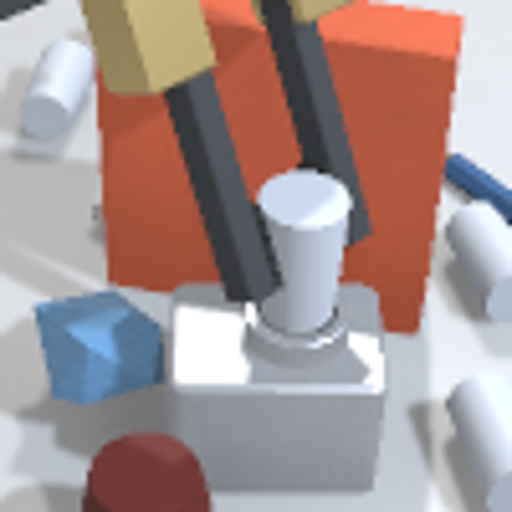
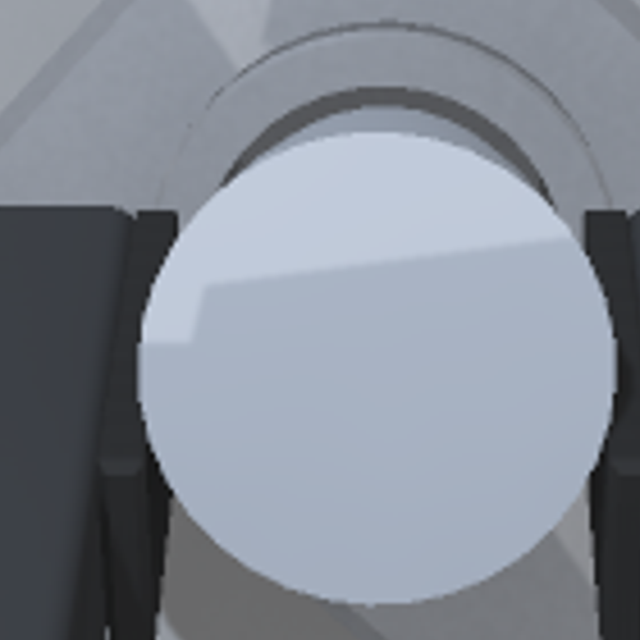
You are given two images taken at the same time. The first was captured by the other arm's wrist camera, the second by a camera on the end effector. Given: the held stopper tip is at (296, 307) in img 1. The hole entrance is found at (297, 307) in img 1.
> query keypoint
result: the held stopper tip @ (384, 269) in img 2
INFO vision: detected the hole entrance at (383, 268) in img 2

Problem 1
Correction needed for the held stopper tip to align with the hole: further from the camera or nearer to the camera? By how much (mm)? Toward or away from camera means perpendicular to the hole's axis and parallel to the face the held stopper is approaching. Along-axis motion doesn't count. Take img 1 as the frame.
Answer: 0 mm
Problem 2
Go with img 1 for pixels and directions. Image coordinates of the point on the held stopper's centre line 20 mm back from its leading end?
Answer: (301, 245)
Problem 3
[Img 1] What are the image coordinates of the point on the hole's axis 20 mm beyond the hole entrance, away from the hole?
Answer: (300, 246)
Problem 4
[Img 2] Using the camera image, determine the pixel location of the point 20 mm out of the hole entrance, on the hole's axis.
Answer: (379, 324)
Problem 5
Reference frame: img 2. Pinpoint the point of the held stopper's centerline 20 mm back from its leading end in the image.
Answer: (380, 322)
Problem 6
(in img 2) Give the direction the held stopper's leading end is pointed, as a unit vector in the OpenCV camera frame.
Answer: [0.00, -0.07, 1.00]
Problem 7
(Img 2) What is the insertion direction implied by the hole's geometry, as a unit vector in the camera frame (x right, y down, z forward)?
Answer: [0.00, -0.08, 1.00]
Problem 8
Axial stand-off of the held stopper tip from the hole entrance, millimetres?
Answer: 0 mm
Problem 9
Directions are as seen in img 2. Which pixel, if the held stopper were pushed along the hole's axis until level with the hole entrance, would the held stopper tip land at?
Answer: (384, 268)
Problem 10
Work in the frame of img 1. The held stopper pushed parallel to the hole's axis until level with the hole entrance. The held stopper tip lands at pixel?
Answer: (296, 307)
